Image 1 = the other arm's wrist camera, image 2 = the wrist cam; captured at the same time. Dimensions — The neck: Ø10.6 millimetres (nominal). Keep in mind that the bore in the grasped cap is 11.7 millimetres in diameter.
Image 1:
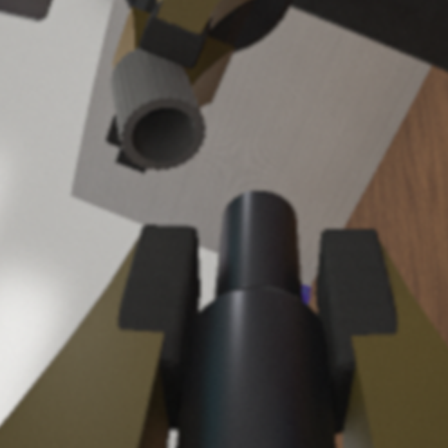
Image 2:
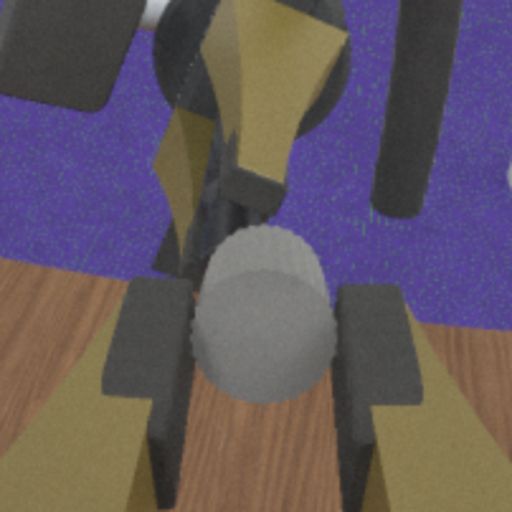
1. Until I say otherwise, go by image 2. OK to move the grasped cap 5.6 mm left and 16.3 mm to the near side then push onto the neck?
No. That move goes the wrong way. Tilt the grasped cap's tail end 19 deg to the far side, pivoting on its leading end. Shift the grasped cap 5.6 mm left and 16.3 mm to the far side. Then push it straight on.
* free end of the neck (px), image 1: (259, 220)
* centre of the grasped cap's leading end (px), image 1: (163, 135)
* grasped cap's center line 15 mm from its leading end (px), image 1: (151, 94)
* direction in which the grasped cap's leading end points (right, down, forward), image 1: [0.30, 0.51, -0.81]
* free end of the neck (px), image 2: (228, 270)
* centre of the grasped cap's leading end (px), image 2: (264, 281)
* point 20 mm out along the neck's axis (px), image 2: (220, 344)
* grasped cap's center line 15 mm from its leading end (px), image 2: (264, 320)
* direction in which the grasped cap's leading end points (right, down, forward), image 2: [-0.01, -0.12, 0.99]
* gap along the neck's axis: 25.1 mm
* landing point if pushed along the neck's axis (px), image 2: (267, 191)
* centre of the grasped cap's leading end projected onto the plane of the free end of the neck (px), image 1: (138, 217)
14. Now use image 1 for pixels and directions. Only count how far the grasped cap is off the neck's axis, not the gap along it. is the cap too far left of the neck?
yes
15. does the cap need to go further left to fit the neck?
no
